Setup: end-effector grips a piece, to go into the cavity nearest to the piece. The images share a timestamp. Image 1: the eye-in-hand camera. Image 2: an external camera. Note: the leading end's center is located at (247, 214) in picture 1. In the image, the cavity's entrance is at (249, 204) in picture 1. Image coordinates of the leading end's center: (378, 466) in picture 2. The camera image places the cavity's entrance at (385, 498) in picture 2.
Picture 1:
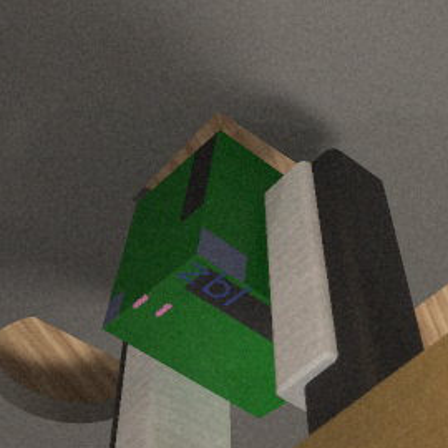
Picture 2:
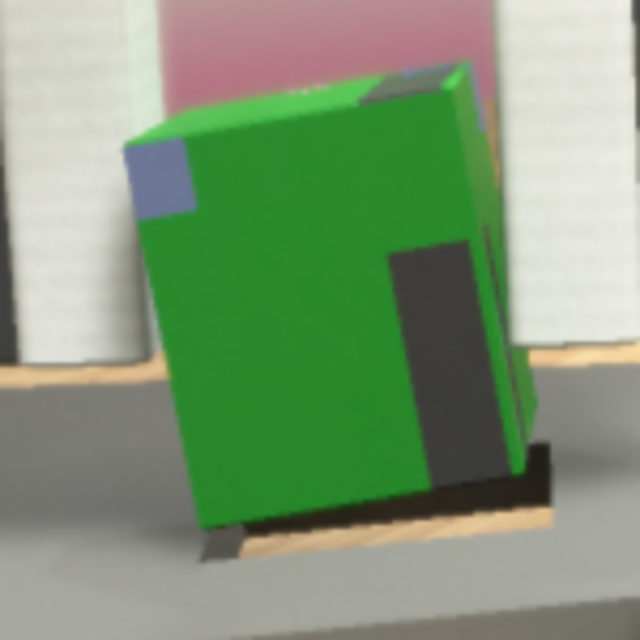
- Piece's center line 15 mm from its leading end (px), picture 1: (237, 290)
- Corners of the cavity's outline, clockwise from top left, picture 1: (218, 111), (366, 209), (276, 285), (131, 199)
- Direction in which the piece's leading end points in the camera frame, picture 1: [0.08, -0.60, 0.80]
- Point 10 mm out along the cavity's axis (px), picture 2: (367, 346)
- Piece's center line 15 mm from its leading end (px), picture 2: (335, 239)
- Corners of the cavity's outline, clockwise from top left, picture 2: (237, 473), (551, 440), (552, 526), (197, 563)
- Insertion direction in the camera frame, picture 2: [0.10, 0.97, 0.21]
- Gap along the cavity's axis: 2.1 mm
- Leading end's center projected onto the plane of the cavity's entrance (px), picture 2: (382, 498)
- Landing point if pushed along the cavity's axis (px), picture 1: (248, 205)

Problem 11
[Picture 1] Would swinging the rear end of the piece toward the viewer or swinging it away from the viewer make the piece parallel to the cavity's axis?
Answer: Toward

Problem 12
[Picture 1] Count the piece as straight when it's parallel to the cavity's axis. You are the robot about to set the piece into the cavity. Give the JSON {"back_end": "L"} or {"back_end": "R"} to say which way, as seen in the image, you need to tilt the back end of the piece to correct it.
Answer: {"back_end": "R"}

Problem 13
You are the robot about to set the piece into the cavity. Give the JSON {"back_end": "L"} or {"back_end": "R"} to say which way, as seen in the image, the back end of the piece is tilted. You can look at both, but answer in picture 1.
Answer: {"back_end": "L"}

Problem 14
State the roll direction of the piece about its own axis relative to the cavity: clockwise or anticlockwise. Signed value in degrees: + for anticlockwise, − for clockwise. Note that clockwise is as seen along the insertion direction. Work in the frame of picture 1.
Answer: -2

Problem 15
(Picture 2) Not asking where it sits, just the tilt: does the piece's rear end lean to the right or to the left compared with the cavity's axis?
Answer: Left

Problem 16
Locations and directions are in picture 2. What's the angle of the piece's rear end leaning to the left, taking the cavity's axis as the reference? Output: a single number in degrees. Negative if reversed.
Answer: 4

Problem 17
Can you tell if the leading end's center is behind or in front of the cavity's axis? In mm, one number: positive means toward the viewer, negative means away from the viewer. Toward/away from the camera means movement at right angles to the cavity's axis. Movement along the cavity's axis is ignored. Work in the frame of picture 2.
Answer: -0.1

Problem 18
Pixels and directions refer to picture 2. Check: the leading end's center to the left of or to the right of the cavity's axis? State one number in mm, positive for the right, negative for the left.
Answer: -0.2
